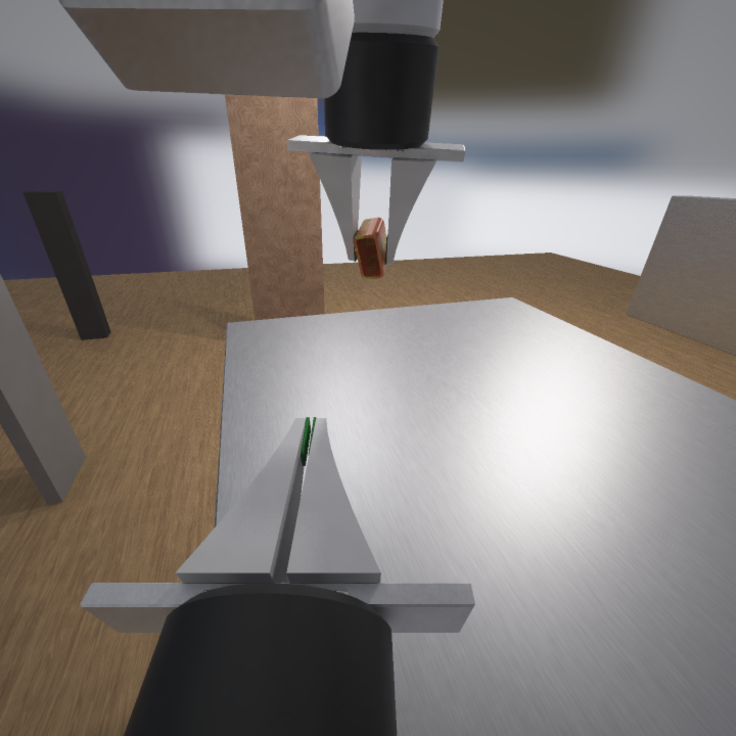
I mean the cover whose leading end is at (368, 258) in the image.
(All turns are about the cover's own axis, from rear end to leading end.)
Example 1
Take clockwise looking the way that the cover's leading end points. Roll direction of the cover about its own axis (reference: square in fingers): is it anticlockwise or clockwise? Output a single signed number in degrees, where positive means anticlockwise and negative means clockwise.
-13
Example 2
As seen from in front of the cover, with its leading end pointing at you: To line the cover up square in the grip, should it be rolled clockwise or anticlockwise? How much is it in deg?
Clockwise, 13°
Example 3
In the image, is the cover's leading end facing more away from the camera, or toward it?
Toward
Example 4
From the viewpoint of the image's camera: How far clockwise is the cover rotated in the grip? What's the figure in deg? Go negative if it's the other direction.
-13
